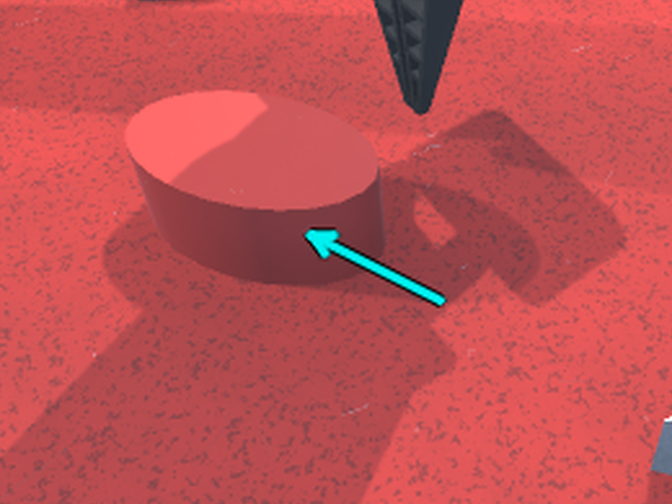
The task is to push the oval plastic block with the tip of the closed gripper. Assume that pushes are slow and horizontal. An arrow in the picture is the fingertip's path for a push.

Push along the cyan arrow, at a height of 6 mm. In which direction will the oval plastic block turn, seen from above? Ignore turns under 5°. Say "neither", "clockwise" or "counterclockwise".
neither
